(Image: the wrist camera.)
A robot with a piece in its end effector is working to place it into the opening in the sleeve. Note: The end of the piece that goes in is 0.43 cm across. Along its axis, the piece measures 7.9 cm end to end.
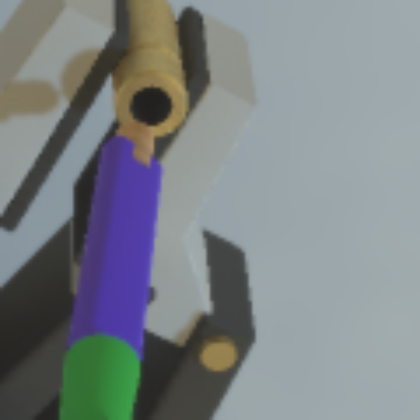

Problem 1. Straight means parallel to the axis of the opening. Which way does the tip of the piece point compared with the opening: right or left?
Right

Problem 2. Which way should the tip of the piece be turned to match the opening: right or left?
Left

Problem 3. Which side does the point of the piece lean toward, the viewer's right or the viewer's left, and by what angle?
The viewer's right, 7°

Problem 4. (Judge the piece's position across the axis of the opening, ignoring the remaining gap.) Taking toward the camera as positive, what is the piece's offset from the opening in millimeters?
-1.7 mm

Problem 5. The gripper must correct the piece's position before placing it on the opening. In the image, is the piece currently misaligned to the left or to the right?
To the left
